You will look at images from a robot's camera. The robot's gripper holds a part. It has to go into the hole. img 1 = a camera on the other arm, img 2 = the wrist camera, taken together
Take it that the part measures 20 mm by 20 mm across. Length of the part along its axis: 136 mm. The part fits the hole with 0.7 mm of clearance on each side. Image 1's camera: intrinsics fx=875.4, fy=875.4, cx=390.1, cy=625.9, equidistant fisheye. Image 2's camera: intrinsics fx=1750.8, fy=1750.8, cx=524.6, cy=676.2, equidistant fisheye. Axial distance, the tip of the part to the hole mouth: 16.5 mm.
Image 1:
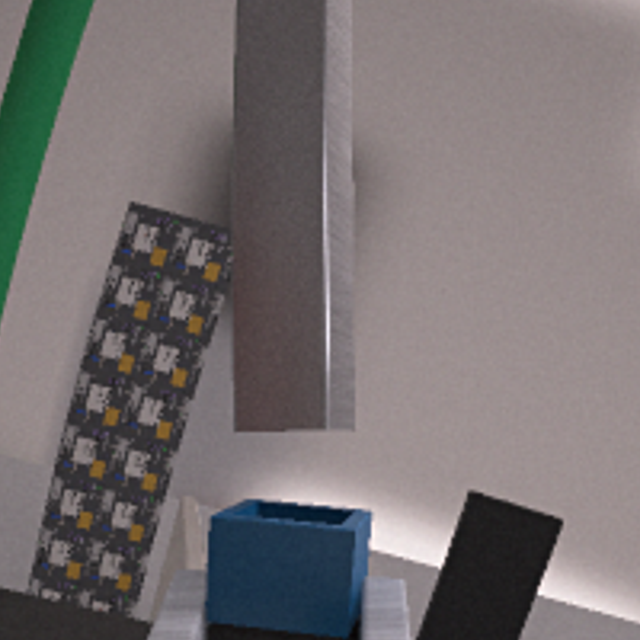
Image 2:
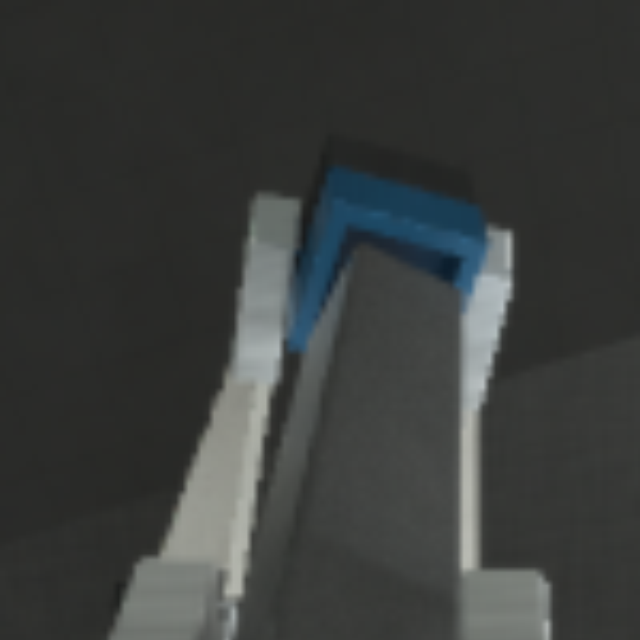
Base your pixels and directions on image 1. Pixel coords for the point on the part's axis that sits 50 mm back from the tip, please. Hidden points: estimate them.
[294, 192]
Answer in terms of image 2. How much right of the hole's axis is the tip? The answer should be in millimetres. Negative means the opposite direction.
-0.7
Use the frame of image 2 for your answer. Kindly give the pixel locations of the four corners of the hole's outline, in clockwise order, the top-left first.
[346, 224], [464, 257], [426, 365], [311, 334]
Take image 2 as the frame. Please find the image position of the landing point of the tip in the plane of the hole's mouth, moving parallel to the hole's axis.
[381, 283]
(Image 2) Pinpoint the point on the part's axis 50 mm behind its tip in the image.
[369, 429]
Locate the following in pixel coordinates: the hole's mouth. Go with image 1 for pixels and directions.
[296, 512]
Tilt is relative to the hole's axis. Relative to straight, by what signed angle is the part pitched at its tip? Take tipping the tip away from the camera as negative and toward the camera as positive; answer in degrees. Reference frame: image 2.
-4°
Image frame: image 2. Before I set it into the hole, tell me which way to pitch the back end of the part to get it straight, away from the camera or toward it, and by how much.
Away from the camera by 4°
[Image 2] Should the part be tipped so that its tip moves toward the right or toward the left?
Its tip should move toward the left.
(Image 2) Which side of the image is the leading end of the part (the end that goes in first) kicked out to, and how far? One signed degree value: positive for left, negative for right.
-5°
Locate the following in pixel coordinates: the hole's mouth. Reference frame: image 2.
[387, 296]
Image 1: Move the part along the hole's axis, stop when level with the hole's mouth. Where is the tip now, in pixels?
[290, 510]
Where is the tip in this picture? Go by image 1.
[296, 430]
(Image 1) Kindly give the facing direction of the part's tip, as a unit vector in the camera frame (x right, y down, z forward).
[0.01, 0.97, 0.22]
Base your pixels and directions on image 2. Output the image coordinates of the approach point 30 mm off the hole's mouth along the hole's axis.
[396, 363]
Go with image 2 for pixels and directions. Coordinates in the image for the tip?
[385, 318]
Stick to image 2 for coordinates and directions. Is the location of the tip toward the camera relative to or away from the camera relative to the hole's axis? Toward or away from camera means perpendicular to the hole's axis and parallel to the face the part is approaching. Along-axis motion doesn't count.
Toward
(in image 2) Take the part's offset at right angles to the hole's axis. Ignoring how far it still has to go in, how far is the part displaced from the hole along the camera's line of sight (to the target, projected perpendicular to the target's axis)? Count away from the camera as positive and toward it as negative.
-2.5 mm
